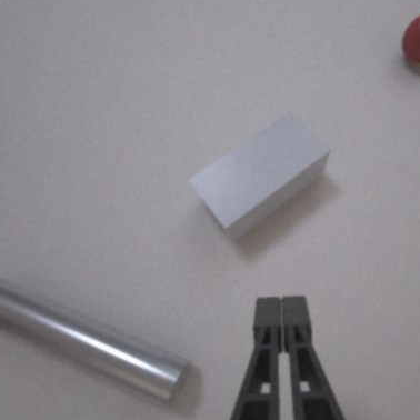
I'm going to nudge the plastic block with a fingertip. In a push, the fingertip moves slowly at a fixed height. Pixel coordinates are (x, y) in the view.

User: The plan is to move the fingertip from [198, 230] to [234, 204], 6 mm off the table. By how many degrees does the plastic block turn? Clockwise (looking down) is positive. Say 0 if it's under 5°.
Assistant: 0

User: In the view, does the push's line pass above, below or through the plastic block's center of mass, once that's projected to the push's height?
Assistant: Through it

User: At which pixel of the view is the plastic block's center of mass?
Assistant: [261, 175]

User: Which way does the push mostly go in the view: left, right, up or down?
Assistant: right
